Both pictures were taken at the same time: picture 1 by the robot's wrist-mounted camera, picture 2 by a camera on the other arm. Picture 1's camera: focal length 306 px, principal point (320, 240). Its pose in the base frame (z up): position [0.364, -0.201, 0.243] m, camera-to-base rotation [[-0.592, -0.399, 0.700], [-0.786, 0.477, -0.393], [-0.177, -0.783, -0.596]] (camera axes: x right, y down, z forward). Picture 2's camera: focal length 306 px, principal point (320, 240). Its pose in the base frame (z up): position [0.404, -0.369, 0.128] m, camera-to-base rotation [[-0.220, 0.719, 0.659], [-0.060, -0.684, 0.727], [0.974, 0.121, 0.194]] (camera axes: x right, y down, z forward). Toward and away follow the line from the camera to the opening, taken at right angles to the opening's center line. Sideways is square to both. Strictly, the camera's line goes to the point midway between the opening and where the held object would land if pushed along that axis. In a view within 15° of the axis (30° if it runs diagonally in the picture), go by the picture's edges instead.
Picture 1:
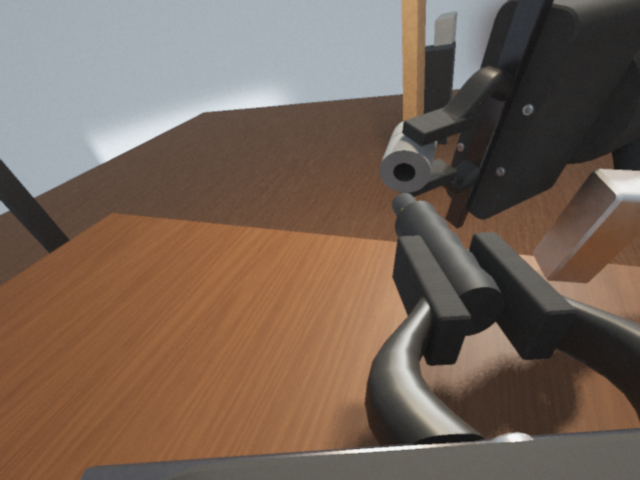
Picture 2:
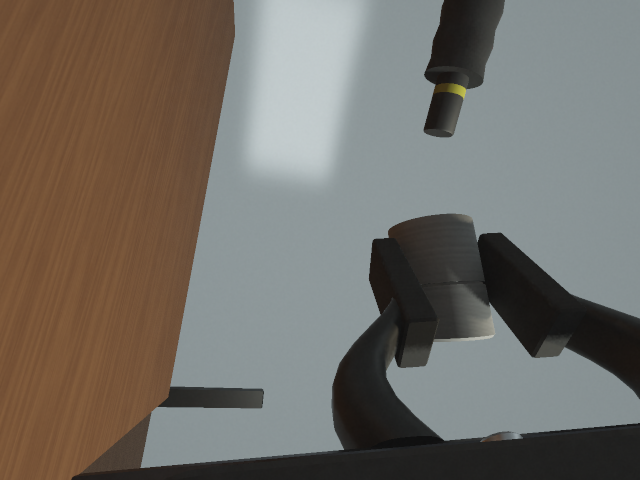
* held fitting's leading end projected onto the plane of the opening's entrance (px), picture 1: (413, 162)
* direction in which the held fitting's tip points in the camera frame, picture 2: [-0.22, 0.96, 0.14]
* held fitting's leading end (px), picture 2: (438, 133)
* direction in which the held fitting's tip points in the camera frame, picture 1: [-0.05, -0.54, 0.84]
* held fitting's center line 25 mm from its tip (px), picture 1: (424, 236)
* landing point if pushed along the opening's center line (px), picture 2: (454, 222)
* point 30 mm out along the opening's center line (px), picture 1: (391, 214)

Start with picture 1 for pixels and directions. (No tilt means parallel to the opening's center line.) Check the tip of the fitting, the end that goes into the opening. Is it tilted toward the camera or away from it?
Away from it
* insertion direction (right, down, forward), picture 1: [0.34, -0.71, 0.62]
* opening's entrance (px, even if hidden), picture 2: (428, 227)
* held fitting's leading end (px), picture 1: (402, 203)
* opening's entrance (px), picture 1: (404, 172)

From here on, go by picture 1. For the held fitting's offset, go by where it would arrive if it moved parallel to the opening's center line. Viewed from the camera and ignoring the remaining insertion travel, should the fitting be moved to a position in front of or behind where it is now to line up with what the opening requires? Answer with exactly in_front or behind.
behind
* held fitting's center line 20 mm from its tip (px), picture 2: (456, 65)

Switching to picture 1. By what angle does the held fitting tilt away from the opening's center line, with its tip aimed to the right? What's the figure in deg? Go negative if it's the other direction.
-22

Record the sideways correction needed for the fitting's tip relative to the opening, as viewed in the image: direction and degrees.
Right, 22°
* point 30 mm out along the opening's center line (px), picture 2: (414, 136)

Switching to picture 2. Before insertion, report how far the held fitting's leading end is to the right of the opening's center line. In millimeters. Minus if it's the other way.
7

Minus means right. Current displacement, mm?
-7 mm
